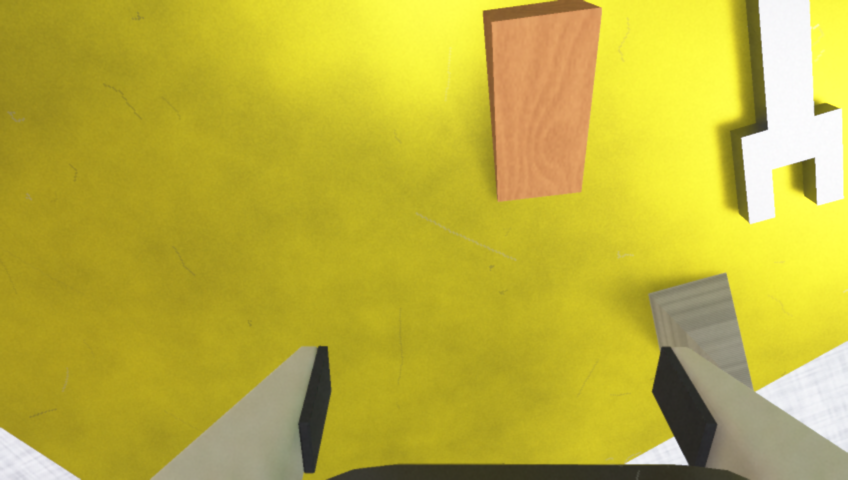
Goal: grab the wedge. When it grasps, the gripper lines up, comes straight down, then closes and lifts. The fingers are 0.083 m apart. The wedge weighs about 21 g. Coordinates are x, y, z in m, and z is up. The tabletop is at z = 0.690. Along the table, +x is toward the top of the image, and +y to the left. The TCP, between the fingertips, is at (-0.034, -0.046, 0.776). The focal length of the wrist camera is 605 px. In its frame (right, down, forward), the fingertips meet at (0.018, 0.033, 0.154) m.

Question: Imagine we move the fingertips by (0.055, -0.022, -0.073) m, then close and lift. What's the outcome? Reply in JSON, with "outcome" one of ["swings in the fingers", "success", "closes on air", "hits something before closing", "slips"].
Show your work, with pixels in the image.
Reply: Open fingertips: (418, 88) and (676, 89)
Their height above the table: 0.013 m
Way in: clear.
The fingers overlap it by 0.012 m from their tips.
Width at the pads: 0.031 m
Once gripped, the pads press on it about 5° from head-on.
Weight: about 21 g
Center of mass: (538, 85), 0.001 m horizontally from the middle of where it's gripped
The pads can hold that.
Answer: {"outcome": "success"}

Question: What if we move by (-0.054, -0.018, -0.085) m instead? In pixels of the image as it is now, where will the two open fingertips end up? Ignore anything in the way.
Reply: (411, 341) and (608, 342)

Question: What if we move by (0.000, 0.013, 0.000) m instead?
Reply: (277, 368) and (602, 368)

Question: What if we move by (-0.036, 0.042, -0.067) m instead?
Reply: (250, 331) and (469, 332)

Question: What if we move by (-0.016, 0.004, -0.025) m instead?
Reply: (333, 357) and (607, 357)

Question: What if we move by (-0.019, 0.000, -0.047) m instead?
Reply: (353, 324) and (598, 325)

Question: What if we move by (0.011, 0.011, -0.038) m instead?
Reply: (307, 259) and (581, 260)
